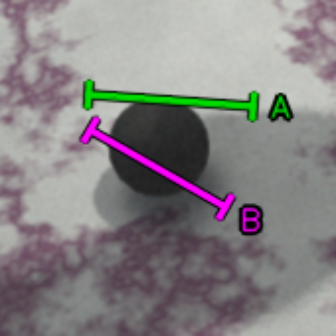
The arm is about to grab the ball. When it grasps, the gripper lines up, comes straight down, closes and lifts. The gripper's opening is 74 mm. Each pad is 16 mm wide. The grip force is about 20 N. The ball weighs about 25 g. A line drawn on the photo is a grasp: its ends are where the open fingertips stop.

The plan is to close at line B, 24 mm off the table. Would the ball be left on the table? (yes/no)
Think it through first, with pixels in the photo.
Open fingertips: [90, 130] and [225, 207]
Way in: clear.
The fingers overlap it by 19 mm from their tips.
Width at the pads: 40 mm
Once gripped, the pads press on it about 15° from head-on.
Weight: about 25 g
Center of mass: [159, 146], 11 mm horizontally from the middle of where it's gripped
The pads can hold that.
Answer: no
